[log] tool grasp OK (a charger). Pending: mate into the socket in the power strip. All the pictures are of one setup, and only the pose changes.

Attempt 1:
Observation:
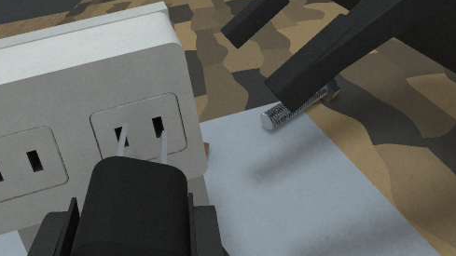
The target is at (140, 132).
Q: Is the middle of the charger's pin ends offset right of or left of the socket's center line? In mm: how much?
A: 0.9 mm right
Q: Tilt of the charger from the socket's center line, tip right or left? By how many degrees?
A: 8° right
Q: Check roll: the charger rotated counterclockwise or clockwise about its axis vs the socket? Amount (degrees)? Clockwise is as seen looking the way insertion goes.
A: 26° clockwise
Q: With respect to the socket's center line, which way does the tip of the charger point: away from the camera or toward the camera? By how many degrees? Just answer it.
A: 7° toward
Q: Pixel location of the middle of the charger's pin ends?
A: (143, 133)
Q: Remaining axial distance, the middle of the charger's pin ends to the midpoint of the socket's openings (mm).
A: 4.5 mm

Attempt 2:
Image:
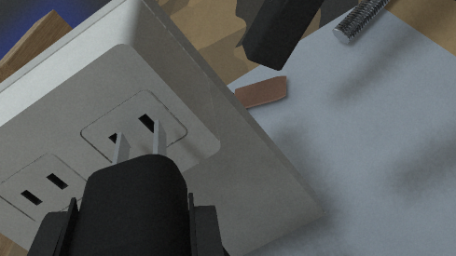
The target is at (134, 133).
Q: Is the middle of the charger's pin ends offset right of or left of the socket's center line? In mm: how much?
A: 2.5 mm right
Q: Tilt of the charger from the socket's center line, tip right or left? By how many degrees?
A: 0°
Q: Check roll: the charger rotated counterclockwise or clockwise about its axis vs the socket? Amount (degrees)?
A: 15° clockwise
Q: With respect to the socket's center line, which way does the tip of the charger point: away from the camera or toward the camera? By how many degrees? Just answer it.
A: 0°
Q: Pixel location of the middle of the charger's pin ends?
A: (142, 132)
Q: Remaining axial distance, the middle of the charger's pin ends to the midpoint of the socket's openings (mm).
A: 2.5 mm

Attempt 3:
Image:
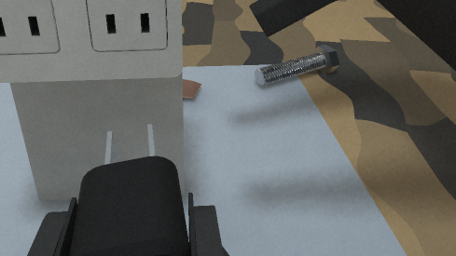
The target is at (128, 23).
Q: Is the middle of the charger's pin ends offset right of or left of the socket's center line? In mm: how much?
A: 8.8 mm right
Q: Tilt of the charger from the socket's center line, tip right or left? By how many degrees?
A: 6° left
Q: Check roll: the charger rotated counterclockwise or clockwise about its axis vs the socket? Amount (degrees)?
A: 5° counterclockwise
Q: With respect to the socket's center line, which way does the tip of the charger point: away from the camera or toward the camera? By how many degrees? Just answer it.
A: 2° away
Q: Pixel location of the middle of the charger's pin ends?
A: (131, 134)
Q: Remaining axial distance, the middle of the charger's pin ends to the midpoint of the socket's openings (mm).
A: 30.7 mm

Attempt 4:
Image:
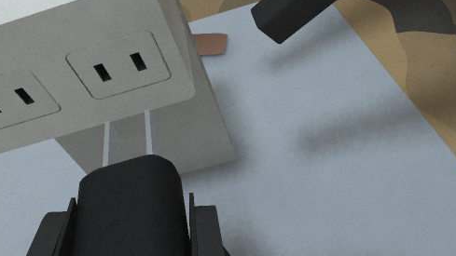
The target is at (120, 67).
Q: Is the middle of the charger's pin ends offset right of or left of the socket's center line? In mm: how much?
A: 3.9 mm right
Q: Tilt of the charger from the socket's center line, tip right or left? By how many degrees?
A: 2° left
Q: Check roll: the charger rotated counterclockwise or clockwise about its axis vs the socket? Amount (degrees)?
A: 2° clockwise
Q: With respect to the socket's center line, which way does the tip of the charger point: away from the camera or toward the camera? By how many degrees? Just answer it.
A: 1° away
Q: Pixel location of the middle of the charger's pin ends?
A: (130, 120)
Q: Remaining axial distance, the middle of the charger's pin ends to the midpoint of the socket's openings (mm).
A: 14.6 mm

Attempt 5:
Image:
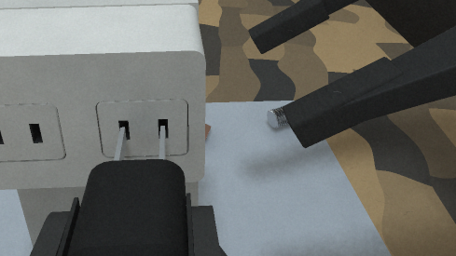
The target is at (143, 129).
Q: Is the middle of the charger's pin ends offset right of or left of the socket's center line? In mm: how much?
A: 0.0 mm
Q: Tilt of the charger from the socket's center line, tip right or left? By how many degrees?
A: 0°
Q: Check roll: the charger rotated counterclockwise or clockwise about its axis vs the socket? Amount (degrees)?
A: 0°
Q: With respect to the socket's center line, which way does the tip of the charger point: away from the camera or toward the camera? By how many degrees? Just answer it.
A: 0°
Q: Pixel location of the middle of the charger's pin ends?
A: (143, 133)
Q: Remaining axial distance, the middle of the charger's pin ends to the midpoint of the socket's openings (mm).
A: 1.8 mm

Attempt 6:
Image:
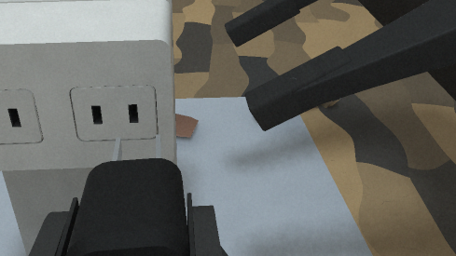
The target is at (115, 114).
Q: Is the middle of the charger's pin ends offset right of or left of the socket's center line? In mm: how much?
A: 9.6 mm right
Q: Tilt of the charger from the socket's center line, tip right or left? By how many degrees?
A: 1° left
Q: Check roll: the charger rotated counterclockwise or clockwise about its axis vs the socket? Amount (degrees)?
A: 0°
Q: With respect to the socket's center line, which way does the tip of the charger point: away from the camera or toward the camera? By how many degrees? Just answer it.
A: 8° away
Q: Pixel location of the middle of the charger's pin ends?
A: (139, 143)
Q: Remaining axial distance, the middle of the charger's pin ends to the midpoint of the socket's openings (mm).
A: 11.0 mm

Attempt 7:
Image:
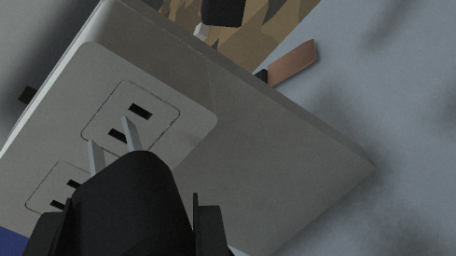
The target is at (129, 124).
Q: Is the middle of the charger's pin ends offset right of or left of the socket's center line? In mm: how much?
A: 5.2 mm left
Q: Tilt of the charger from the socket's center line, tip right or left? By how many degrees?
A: 17° left
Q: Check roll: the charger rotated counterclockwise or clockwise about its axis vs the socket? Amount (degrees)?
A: 23° clockwise
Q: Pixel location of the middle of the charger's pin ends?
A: (111, 133)
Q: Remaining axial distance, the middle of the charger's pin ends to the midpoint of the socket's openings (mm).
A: 7.4 mm

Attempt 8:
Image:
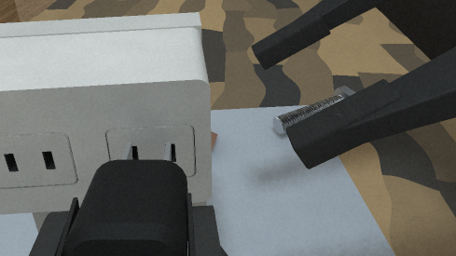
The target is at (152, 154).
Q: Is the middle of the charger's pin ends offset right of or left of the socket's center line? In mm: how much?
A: 1.0 mm left
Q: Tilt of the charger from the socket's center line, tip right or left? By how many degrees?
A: 4° right
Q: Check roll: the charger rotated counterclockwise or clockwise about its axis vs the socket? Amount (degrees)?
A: 2° clockwise
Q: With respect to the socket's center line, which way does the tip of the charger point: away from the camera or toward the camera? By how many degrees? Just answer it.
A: 12° away
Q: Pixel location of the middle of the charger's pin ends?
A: (149, 150)
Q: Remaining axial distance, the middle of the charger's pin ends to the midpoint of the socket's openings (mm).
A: 2.5 mm
